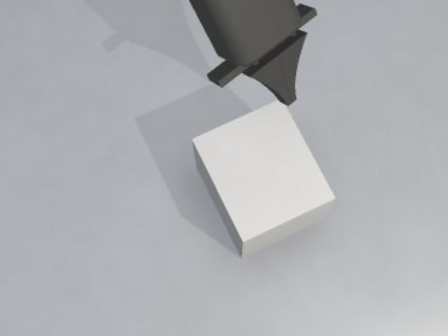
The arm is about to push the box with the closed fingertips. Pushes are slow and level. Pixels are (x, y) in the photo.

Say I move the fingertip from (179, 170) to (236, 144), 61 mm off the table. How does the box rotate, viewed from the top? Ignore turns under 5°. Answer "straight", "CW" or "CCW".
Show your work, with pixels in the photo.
In the photo, it goes mostly right.
The center of mass is at (260, 181). Projected to the push's height, it's at (262, 173).
The push's line passes above the center of mass.
Pushing right, above the center of mass, turns it clockwise.
Answer: CW
